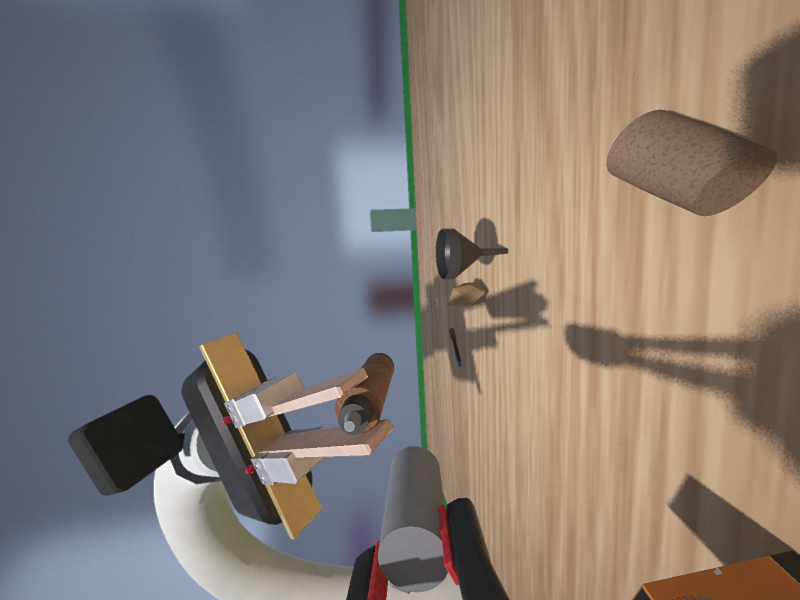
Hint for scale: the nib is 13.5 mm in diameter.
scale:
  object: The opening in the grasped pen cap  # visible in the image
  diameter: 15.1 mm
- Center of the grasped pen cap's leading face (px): (415, 469)
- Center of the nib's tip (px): (349, 426)
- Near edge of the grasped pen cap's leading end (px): (420, 446)
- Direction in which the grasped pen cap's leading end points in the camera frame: [0.09, -0.09, 0.99]
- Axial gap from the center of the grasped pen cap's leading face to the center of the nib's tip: 1.3 mm
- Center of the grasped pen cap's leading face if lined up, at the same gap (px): (348, 428)
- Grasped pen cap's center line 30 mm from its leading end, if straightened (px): (416, 541)
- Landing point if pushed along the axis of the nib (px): (415, 466)

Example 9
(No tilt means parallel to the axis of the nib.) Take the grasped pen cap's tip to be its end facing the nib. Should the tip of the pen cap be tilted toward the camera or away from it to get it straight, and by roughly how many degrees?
Away from the camera, 6°

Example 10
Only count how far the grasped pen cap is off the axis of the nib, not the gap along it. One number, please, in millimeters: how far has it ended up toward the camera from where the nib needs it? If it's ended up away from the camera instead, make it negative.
-8.5 mm

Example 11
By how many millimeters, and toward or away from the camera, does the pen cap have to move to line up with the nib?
8.5 mm toward the camera.
